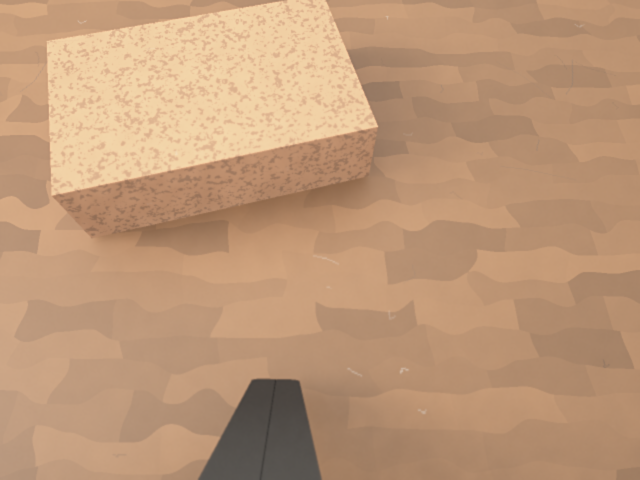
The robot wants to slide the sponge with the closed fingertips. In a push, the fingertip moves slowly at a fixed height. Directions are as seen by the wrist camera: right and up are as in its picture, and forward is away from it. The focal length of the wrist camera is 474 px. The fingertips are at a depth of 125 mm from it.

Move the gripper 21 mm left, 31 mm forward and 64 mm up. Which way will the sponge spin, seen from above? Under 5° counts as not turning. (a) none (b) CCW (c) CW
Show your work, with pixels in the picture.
The push goes from (276, 384) to (222, 161).
In the picture, it goes mostly up.
The center of mass is at (212, 110). Projected to the push's height, it's at (215, 119).
The push's line passes through the center of mass.
Pushing up, through the center of mass, slides it with almost no turn.
Answer: a
